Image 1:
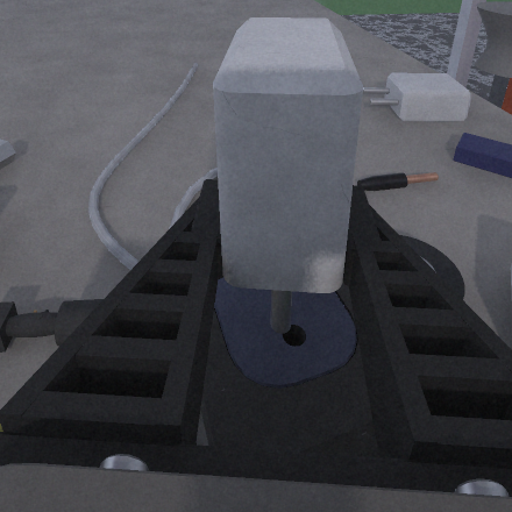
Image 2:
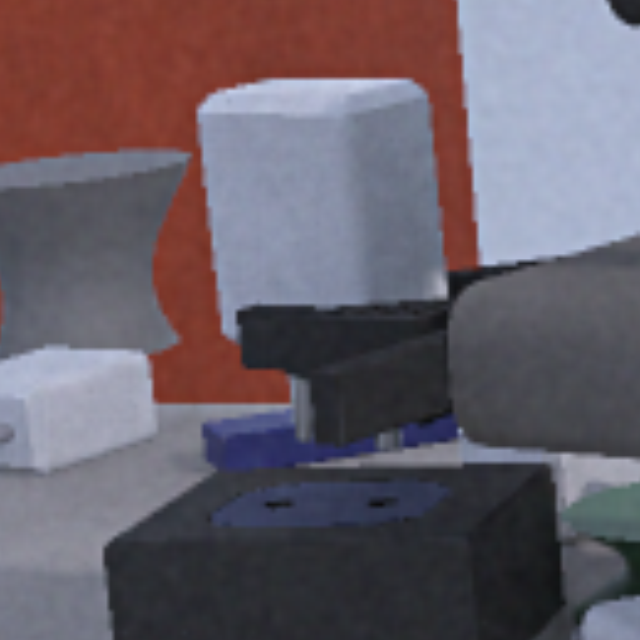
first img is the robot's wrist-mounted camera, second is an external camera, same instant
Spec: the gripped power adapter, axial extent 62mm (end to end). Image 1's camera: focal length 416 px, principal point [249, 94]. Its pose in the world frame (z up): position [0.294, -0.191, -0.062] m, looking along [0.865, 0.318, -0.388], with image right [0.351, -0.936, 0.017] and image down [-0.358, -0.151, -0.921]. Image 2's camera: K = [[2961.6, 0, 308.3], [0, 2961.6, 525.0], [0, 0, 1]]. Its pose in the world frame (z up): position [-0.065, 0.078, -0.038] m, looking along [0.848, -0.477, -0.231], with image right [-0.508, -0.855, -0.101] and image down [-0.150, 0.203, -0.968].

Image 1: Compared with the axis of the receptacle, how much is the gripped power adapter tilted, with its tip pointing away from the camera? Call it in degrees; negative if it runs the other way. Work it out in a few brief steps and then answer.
Tip at [281, 289]
50 mm back along its center line: [286, 98]
If it were straight, that would be at [294, 96]
The difference has a component of 2.0 px towards the camera
At about 2.06 px/mm, that's 2.0 / 2.06 = 1.0 mm
Its upper end leans asin(1.0 / 50) = 1° that way, so its tip points away from the camera
So: 1

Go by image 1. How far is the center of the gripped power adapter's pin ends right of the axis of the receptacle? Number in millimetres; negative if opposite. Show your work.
Tip at [281, 289], receptacle at [278, 303]
Gap along the axis ≈ 10.8 mm
Pushed straight in, it lands at [279, 321]
Its miss has a component of 2.1 px right
Scale that way ≈ 3.96 px/mm
Offset = 2.1 / 3.96 = 0.5 mm
So: 0.5

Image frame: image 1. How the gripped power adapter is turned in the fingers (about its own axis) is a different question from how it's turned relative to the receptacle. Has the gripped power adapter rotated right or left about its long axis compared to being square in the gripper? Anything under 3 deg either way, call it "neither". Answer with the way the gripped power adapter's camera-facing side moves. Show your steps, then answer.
Across its tip, its midline runs from [272, 289] to [290, 290]
Square in the fingers, that would run from [272, 289] to [290, 289]
So it's rolled about 2° left
So: neither

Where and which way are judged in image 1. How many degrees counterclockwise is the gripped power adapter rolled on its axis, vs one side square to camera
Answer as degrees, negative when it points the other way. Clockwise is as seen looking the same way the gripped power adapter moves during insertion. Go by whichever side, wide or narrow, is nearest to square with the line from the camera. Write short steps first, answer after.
Across its tip, its midline runs from [272, 289] to [290, 290]
Square to the camera, that would run from [272, 289] to [290, 290]
So it's rolled about 0°
So: 0

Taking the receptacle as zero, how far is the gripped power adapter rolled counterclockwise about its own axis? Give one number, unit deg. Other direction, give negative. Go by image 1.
-25

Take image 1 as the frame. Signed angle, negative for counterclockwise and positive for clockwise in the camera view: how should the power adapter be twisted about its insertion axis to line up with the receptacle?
-25°

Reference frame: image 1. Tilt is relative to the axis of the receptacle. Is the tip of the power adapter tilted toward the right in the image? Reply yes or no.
yes

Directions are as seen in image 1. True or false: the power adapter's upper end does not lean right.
true

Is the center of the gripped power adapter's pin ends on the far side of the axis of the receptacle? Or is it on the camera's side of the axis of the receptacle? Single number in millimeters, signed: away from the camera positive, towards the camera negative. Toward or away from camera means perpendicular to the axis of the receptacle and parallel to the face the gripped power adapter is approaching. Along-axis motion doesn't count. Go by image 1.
-5.4

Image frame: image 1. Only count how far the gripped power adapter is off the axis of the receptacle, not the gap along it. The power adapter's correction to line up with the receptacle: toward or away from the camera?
Away
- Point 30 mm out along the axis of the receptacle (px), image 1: [284, 209]
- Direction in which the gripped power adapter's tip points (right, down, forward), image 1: [0.01, 0.92, 0.40]
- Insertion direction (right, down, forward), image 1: [-0.02, 0.92, 0.39]
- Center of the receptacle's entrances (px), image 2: [330, 503]
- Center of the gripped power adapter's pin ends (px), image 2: [348, 444]
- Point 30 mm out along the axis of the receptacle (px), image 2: [312, 334]
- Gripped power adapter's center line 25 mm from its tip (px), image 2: [332, 302]
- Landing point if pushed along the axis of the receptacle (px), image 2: [354, 505]
